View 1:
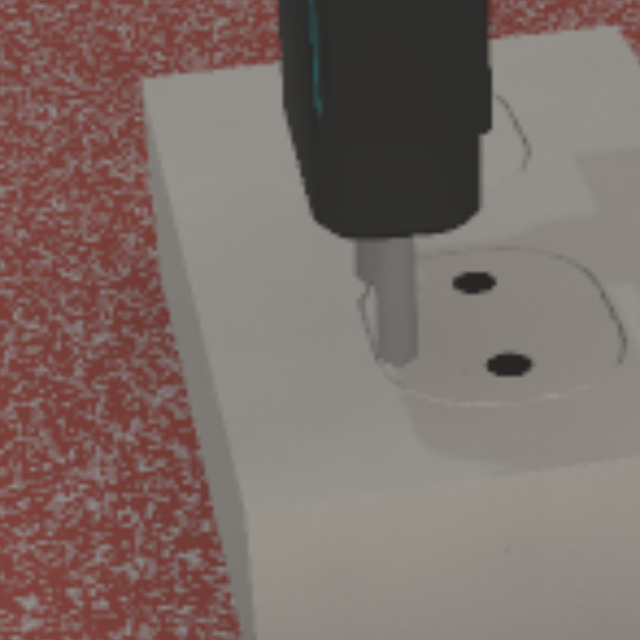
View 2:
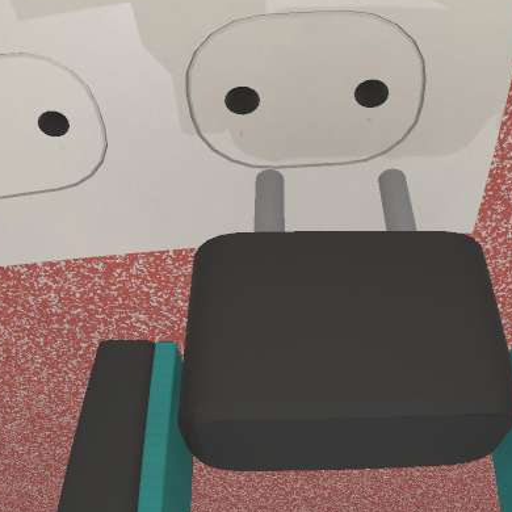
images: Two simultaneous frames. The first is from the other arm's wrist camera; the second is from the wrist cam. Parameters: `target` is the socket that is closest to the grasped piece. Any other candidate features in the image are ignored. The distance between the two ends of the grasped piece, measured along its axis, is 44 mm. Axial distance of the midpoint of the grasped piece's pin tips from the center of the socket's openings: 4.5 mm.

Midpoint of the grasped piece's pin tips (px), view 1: [386, 316]
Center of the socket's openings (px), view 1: [491, 322]
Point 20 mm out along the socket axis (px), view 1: [486, 166]
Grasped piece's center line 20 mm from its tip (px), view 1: [379, 153]
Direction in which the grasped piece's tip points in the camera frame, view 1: [0.02, 0.89, 0.46]
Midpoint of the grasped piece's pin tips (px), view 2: [331, 176]
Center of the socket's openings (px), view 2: [307, 96]
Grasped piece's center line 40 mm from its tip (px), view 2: [349, 412]
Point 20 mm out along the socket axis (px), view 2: [317, 188]
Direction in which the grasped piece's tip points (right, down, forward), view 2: [-0.01, -0.83, 0.55]
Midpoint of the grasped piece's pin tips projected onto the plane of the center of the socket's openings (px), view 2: [328, 158]
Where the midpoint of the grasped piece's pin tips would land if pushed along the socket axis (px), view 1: [388, 350]

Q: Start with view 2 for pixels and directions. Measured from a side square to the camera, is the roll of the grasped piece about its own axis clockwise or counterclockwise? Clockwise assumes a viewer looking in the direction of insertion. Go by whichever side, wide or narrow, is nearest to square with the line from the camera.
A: Clockwise

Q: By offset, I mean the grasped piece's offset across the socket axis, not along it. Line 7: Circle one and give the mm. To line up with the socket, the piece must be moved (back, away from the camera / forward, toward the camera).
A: Forward, toward the camera, 12.6 mm

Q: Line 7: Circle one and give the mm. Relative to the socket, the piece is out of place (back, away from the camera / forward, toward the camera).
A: Back, away from the camera, 12.6 mm

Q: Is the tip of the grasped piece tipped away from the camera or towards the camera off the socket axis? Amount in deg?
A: Away, 1°

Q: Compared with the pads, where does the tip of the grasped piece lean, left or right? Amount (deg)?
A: 0°

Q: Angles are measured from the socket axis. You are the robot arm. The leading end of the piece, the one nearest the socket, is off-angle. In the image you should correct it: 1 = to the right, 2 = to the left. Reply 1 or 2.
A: 2

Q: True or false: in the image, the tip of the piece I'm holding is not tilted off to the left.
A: True

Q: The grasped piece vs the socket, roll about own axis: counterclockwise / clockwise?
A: Clockwise

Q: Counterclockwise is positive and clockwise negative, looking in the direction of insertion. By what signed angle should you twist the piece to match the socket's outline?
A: +2°
